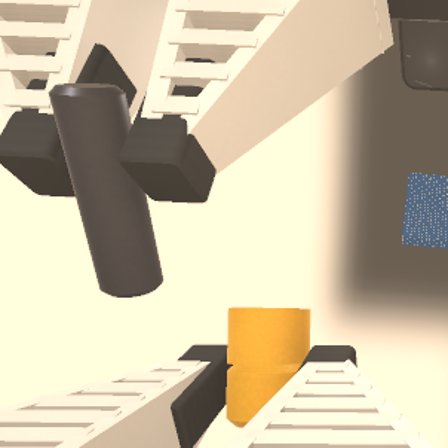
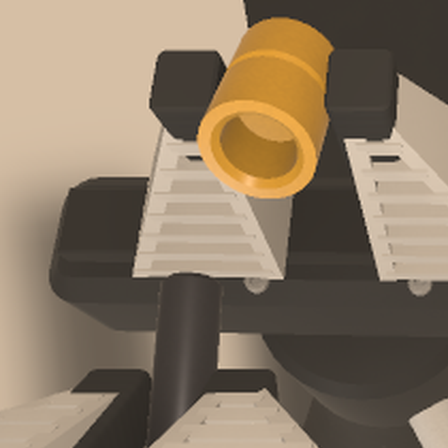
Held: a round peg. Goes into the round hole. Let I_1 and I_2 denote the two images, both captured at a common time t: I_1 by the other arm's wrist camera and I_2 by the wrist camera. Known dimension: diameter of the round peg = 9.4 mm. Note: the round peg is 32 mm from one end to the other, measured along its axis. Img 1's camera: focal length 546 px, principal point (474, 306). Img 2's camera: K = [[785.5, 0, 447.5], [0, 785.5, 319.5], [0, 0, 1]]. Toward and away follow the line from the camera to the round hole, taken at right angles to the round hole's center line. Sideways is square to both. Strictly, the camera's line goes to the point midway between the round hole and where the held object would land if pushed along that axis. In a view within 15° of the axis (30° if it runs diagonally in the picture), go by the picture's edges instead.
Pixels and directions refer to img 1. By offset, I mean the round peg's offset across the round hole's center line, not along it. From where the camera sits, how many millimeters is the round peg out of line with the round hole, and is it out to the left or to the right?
23.3 mm, to the left
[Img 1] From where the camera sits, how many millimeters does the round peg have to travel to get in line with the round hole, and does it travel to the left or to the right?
23.3 mm, to the right
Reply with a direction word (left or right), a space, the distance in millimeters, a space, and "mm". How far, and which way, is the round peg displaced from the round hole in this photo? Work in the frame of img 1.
left 23.3 mm
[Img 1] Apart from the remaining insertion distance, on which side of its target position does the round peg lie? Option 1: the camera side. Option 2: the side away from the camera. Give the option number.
1
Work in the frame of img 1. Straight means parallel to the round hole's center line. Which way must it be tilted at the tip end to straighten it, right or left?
left
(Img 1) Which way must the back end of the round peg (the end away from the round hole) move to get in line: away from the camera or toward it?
Away from the camera
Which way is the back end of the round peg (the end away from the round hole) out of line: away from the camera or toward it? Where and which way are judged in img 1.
Toward it
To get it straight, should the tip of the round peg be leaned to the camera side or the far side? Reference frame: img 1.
Lean it 26° to the camera side.
